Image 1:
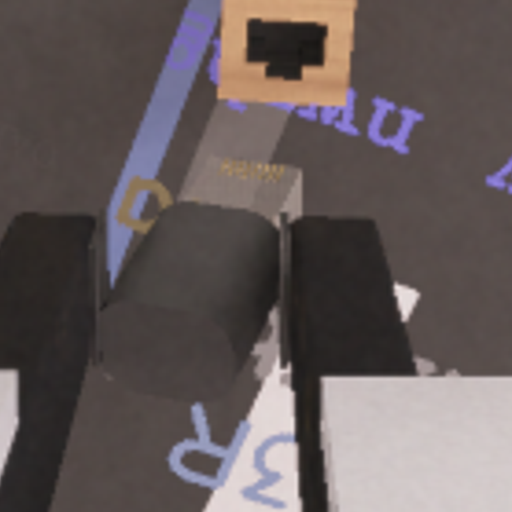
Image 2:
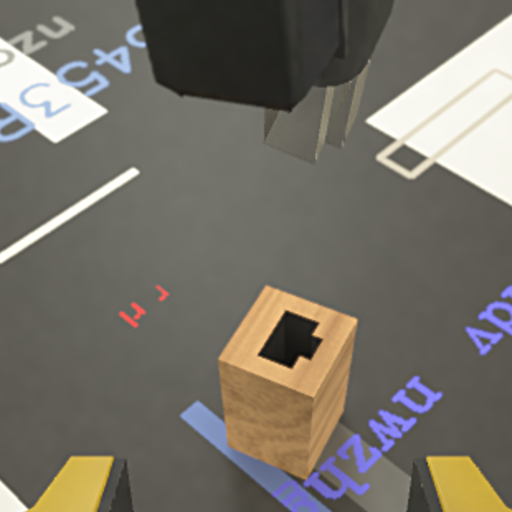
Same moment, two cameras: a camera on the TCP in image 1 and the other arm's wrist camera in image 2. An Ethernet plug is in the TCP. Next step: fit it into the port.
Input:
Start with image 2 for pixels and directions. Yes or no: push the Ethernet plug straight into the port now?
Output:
No. Swing the Ethernet plug's back end 3° left and 18° away from the camera, pivoting on its tip. Twist it 3° clockwise, as seen from its back end. Move the Ethernet plug 1 mm left and 6 mm away from the camera. Then guide it straight in.
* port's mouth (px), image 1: (286, 43)
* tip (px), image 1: (257, 183)
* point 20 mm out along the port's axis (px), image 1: (289, 84)
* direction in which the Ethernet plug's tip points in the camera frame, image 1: [0.29, -0.44, 0.85]
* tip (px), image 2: (307, 116)
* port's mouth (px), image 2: (288, 338)
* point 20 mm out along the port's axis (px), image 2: (291, 260)
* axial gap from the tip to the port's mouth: 50 mm
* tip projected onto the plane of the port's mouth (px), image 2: (296, 363)
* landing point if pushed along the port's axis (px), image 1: (255, 64)
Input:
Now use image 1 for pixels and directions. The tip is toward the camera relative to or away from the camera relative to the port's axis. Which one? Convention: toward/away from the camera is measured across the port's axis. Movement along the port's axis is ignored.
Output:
away
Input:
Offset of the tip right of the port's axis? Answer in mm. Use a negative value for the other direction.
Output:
-5
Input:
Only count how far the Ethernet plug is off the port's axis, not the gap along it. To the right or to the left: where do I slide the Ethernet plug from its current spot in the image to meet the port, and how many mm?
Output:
To the right, 5 mm
